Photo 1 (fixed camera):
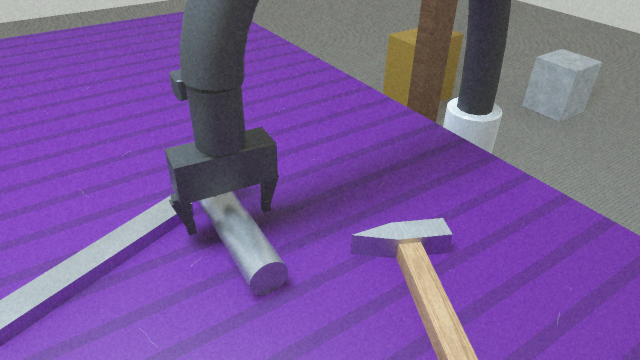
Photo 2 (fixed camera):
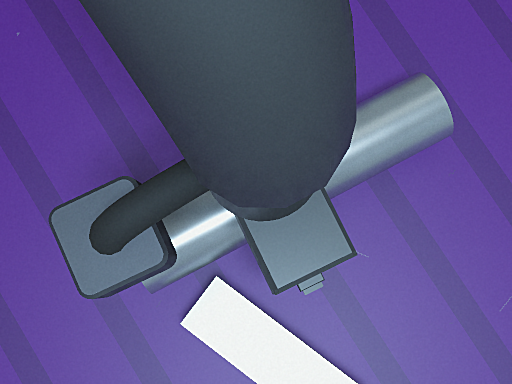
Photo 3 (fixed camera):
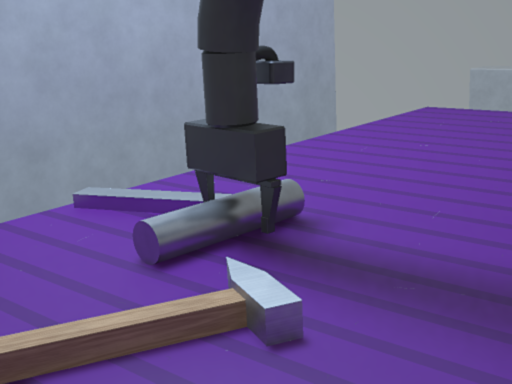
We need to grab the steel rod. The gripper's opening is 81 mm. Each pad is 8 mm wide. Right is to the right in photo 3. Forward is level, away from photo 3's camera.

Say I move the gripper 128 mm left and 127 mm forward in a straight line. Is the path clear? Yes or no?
No
